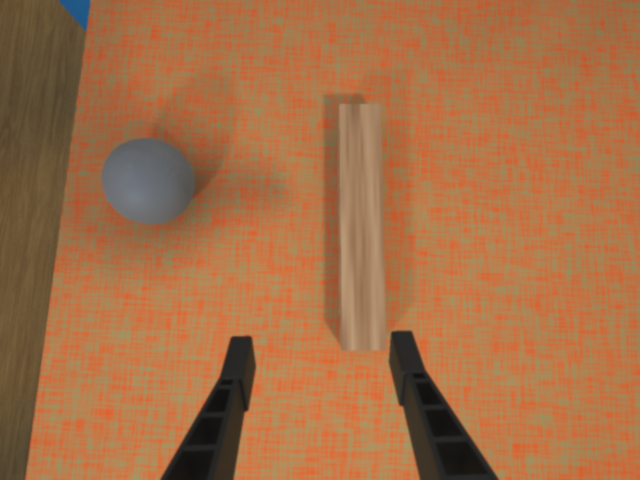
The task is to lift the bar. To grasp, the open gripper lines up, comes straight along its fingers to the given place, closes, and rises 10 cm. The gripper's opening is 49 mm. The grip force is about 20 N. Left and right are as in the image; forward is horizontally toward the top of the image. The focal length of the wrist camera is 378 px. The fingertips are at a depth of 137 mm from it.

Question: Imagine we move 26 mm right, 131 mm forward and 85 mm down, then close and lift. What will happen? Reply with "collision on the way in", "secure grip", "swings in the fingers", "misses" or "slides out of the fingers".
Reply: misses

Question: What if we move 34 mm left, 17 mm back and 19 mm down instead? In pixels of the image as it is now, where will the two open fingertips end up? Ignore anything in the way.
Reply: (177, 386) and (297, 382)

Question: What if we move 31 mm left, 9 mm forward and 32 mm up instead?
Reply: (125, 336) and (299, 330)

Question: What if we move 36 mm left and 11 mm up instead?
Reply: (140, 357) and (287, 352)

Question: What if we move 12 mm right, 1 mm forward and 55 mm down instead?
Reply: (297, 333) and (393, 330)
